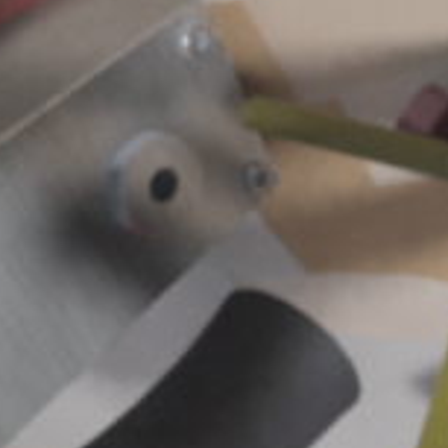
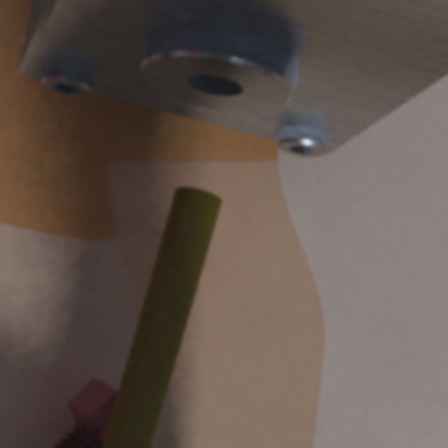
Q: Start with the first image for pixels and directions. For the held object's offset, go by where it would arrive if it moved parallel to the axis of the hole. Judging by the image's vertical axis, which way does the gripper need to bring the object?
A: Down
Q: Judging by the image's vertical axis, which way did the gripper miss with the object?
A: Up
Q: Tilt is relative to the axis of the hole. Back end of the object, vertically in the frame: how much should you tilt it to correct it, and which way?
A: 2°, up
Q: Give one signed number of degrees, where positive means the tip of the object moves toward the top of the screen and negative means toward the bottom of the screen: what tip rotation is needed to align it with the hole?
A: -2
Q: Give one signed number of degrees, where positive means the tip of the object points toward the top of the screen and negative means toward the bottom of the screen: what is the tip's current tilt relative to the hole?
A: 2
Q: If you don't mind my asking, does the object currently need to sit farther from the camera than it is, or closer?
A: closer
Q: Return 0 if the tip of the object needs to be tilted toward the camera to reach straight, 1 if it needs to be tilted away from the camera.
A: 1
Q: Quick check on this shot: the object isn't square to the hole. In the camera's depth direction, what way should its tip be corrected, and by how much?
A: Away from the camera, 3°
